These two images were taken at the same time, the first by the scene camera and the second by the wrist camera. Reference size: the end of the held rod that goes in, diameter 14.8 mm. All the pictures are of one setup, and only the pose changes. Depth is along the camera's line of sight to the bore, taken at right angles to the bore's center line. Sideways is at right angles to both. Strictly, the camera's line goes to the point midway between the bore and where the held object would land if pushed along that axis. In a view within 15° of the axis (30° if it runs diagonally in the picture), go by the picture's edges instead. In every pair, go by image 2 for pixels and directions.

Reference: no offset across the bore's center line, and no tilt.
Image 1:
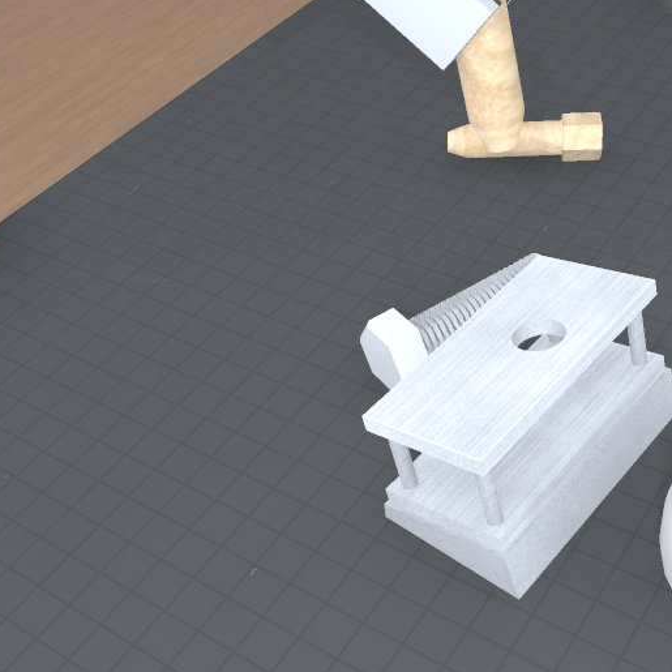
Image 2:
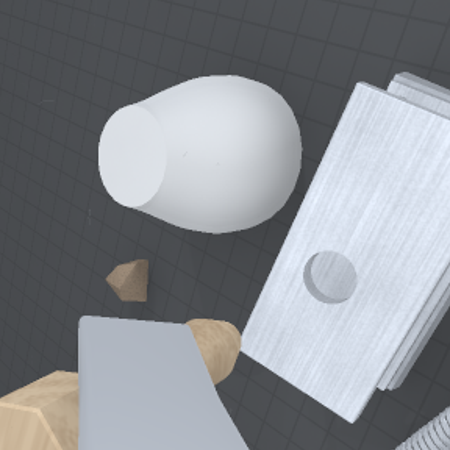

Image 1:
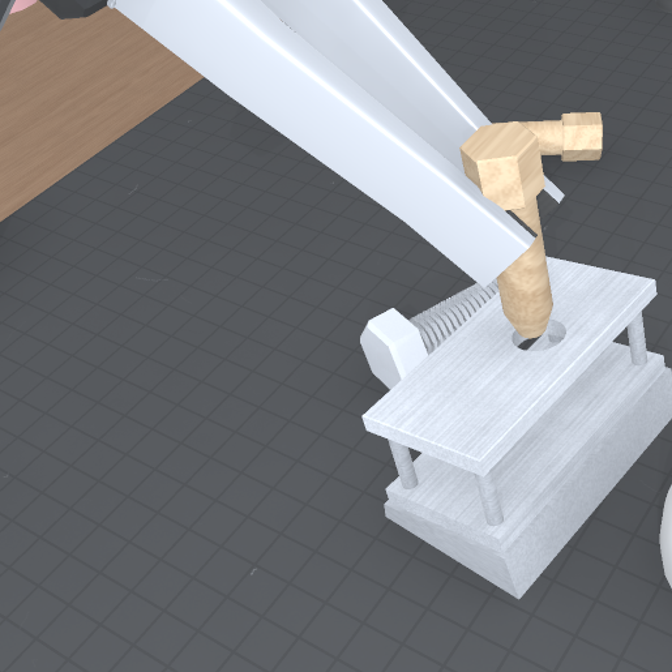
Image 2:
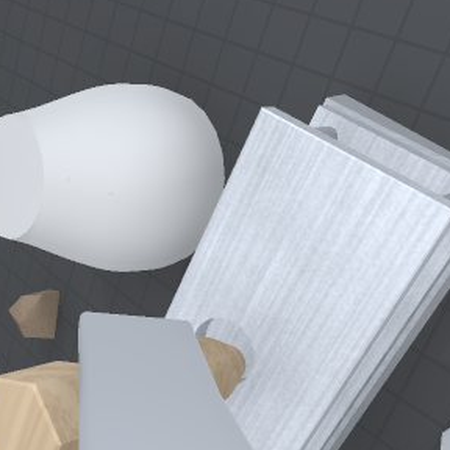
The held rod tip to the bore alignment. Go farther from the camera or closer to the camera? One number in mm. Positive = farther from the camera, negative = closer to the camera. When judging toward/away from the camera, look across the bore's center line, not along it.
0.6

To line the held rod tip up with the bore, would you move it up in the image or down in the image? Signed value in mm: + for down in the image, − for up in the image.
-3.0

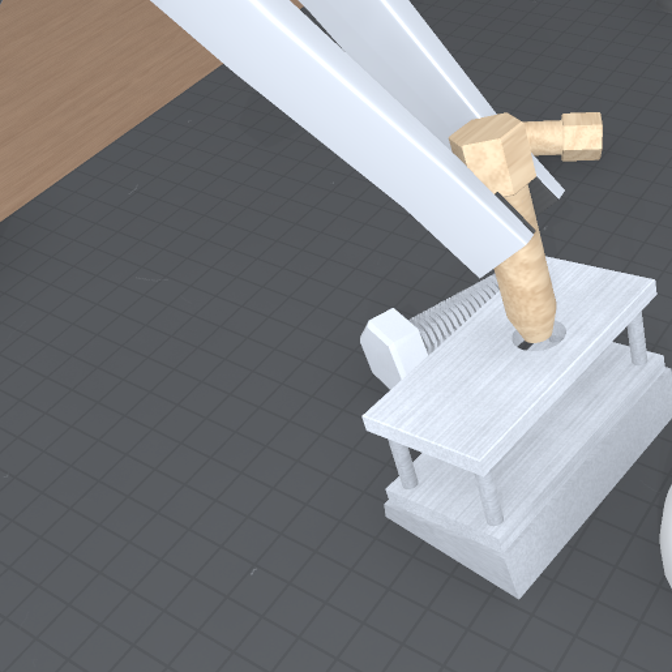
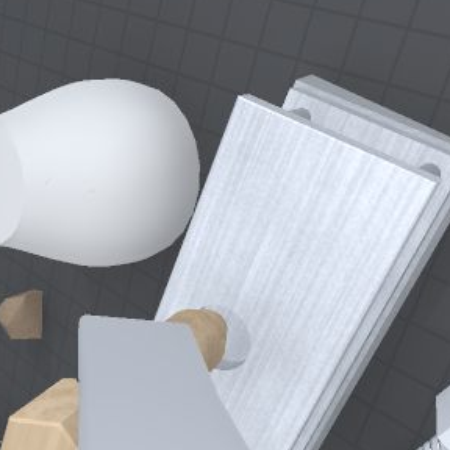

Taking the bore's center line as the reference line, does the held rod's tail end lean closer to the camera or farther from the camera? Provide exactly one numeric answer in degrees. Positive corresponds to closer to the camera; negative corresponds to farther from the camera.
1.6

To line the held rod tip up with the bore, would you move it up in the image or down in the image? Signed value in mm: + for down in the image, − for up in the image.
3.3

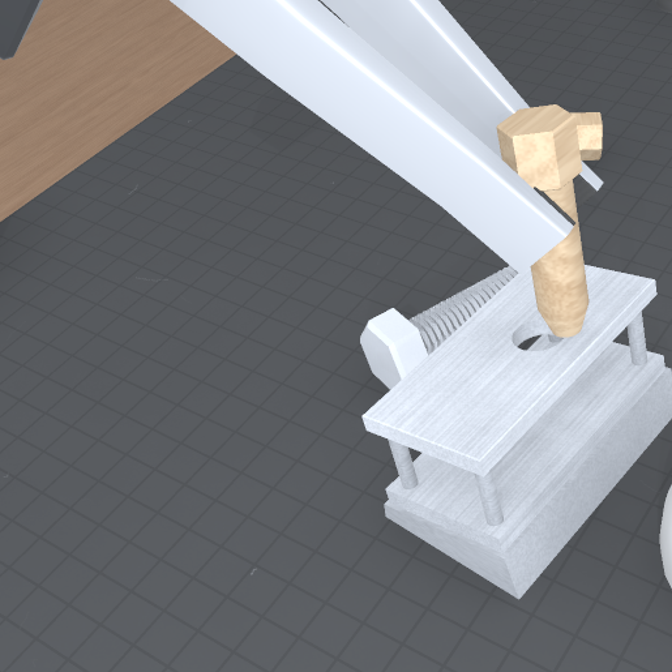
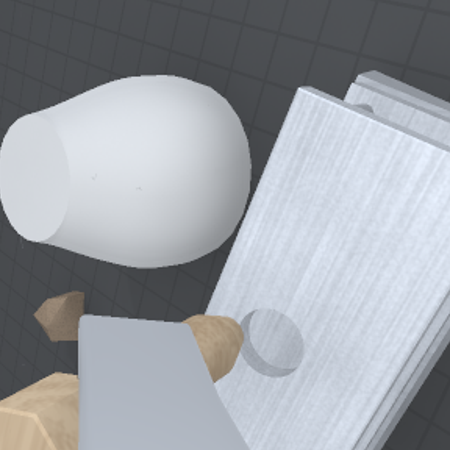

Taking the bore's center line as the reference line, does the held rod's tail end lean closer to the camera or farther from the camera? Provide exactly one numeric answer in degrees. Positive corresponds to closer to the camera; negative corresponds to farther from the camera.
-1.3

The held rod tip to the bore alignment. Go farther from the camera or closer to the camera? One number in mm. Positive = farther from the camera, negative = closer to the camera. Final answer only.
-6.2

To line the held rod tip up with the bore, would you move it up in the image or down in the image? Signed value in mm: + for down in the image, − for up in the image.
6.8

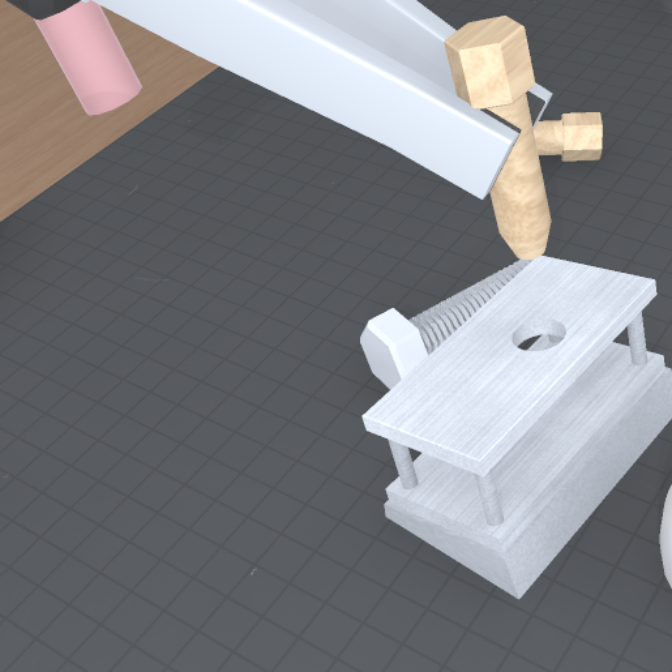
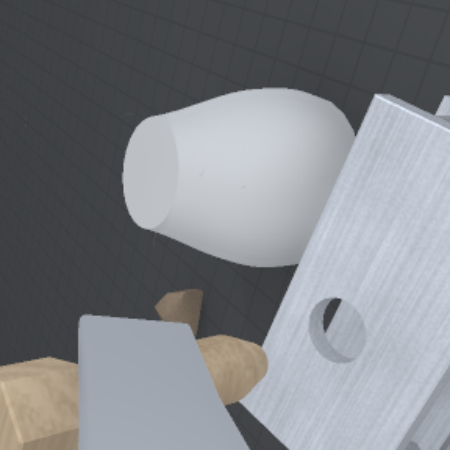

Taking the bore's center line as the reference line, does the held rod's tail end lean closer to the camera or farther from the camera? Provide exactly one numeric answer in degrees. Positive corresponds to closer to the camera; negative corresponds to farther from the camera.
1.7

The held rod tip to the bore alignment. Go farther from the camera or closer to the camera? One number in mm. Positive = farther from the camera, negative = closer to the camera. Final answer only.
-2.4

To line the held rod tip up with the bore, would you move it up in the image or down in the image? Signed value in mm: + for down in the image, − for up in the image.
-1.4

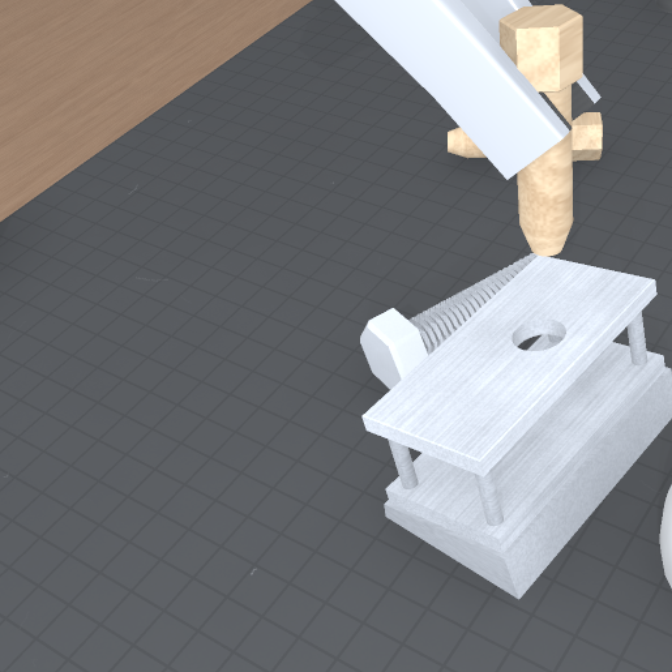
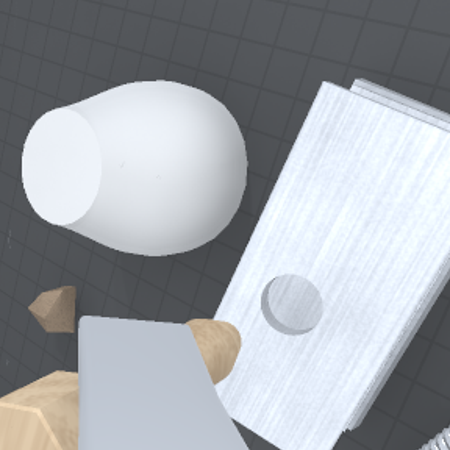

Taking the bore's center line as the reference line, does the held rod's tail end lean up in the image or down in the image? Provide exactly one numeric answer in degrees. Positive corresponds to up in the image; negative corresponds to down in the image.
-2.7

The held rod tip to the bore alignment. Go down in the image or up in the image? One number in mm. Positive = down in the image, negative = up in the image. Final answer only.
-2.3

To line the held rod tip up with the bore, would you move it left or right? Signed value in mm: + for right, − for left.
6.3
